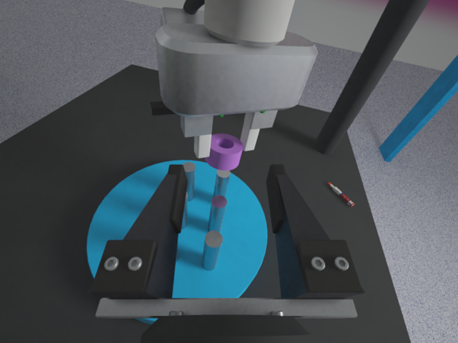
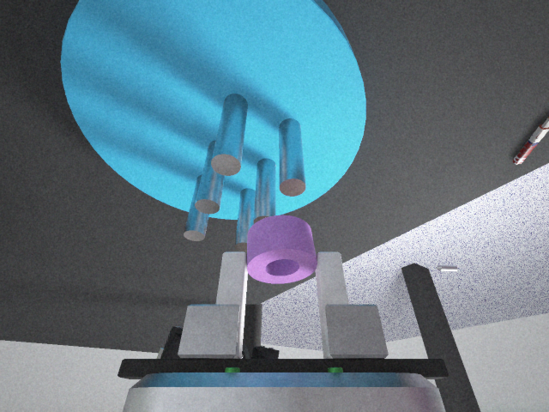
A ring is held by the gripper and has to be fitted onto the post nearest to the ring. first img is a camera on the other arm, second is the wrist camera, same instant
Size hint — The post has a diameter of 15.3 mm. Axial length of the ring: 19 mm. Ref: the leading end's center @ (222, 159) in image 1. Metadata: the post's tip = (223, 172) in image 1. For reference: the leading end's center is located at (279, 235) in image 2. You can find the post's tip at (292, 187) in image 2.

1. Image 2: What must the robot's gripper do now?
Swing the ring's rear end 4° left and 4° farther from the camera, pivoting on its leading end. Move the ring 7.8 mm right and 5.9 mm closer to the camera. Then push it straight on.
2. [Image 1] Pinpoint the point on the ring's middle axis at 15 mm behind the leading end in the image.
(224, 147)
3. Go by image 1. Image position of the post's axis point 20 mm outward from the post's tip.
(226, 159)
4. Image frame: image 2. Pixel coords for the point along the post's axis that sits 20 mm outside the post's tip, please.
(293, 216)
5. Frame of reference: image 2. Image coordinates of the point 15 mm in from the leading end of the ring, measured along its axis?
(281, 260)
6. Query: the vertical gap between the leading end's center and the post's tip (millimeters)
27.9 mm
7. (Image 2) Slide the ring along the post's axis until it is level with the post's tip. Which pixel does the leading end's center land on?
(279, 194)
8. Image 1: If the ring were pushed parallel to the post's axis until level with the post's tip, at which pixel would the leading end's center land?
(219, 177)
